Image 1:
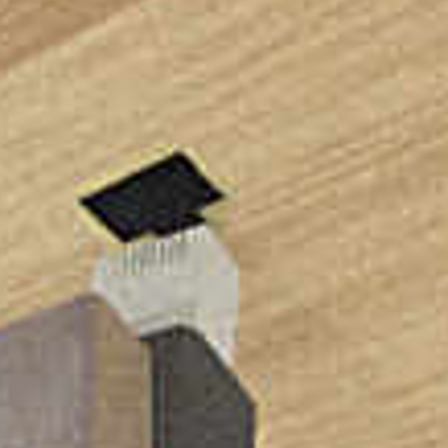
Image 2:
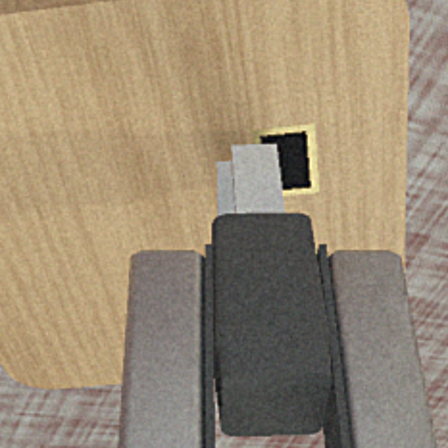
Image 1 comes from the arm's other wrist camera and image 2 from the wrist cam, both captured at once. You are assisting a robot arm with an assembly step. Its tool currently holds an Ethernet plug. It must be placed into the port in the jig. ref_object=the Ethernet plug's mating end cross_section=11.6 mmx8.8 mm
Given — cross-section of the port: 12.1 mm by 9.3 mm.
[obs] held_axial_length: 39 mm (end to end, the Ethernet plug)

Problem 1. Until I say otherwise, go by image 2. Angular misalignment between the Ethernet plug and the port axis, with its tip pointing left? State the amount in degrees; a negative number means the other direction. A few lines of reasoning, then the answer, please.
Tip at [252, 171]
30 mm back along its center line: [267, 338]
If it were straight, that would be at [263, 334]
The difference has a component of 3.9 px right
At about 7.96 px/mm, that's 3.9 / 7.96 = 0.5 mm
Its back end leans asin(0.5 / 30) = 1° that way, so its tip points left
=> 1

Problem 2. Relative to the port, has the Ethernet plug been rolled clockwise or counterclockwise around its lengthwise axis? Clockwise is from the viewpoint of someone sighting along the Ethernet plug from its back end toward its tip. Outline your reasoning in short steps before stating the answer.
Across its tip, its midline runs from [223, 171] to [281, 170]
Matched to the port, that would run from [223, 174] to [281, 168]
So it's rolled about 8° clockwise
=> Clockwise

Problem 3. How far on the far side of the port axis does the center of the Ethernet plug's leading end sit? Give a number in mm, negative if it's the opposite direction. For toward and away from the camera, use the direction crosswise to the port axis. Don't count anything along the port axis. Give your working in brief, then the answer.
Image 2: tip at [252, 171], port at [286, 162]
Image 1: tip at [167, 264], port at [151, 198]
Let g be the gap along the axis, d the offset away from image 2's camera, and s the offset to the right in image 2
s ≈ -5.3 mm
In image 2 it looks 0.8 mm out along the axis: 0.68 g + 0.73 d + 0.02 s = 0.8
In image 1 it looks 5.7 mm out along the axis: 0.71 g - 0.47 d - 0.52 s = 5.7
Solving: g = 3.1 mm, d = -1.6 mm
=> -1.6

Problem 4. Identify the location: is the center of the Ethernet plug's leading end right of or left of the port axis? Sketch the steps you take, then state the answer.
Tip at [252, 171], port at [286, 162]
Gap along the axis ≈ 3.1 mm
Pushed straight in, it lands at [251, 157]
Its miss has a component of 34.4 px left
Scale that way ≈ 6.44 px/mm
Offset = 34.4 / 6.44 = 5.3 mm
=> Left
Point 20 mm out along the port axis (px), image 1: [125, 367]
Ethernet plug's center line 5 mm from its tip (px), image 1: [163, 303]
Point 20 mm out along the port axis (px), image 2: [297, 260]
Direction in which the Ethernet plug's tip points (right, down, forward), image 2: [-0.02, -0.67, 0.74]
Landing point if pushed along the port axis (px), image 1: [171, 240]
